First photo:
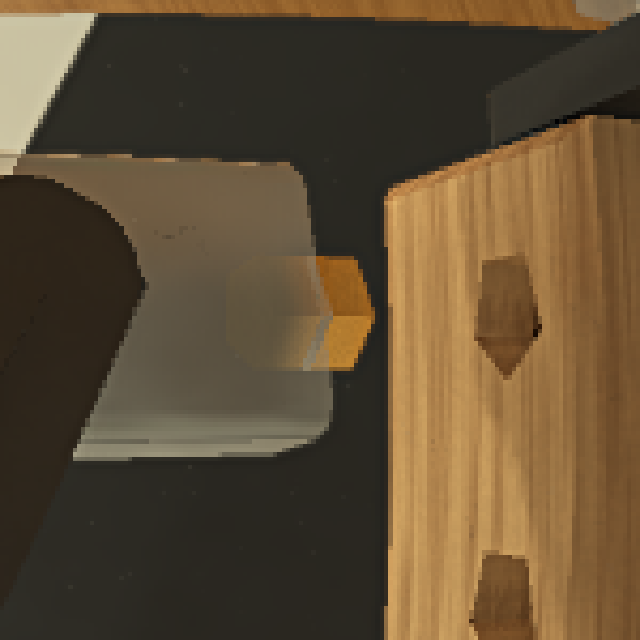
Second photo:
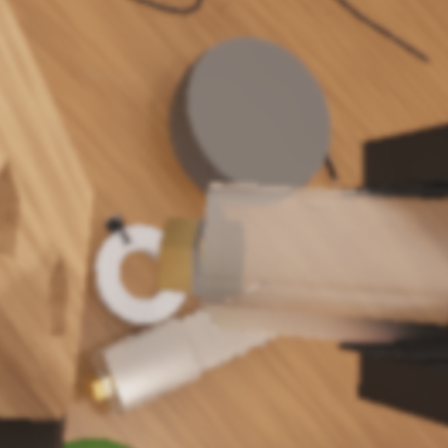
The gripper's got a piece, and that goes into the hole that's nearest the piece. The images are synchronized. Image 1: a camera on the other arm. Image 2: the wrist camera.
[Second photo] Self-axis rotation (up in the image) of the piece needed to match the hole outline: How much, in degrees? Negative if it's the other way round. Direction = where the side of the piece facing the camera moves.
10

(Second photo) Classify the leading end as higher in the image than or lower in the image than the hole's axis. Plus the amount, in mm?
Higher, 5 mm
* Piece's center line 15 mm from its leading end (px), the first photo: (183, 310)
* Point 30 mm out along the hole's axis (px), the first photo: (168, 302)
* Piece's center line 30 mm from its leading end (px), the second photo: (413, 274)
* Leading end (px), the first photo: (346, 313)
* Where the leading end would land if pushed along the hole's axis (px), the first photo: (472, 317)
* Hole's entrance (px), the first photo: (505, 312)
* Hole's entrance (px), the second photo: (59, 298)
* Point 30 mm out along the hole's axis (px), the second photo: (309, 300)

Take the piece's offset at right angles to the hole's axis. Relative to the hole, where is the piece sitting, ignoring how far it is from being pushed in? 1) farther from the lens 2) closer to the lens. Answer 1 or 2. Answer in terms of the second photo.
1

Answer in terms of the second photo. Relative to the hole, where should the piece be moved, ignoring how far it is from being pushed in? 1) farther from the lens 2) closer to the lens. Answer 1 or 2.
2

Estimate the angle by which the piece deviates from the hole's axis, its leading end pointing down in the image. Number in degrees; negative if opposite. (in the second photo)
-4

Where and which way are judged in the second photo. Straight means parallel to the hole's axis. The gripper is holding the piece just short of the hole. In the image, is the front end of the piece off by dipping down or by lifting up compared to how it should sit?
up
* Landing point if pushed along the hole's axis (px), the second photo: (63, 257)
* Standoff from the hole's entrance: 12 mm

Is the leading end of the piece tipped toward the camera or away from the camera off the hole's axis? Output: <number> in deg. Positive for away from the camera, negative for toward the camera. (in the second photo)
3

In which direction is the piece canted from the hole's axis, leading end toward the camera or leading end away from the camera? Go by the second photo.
Away
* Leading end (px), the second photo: (163, 256)

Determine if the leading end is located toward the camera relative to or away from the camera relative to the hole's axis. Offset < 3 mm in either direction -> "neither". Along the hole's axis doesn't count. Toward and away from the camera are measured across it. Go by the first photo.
Away

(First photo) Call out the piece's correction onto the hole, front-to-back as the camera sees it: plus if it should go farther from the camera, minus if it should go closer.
-5 mm
